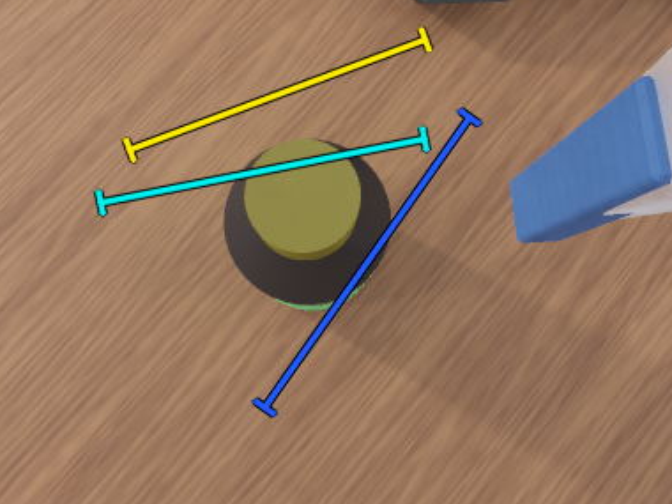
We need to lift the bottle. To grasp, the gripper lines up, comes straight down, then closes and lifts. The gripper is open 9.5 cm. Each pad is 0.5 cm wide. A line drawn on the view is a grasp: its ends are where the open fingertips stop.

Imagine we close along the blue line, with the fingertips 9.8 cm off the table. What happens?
The fingers miss it, and close on air.
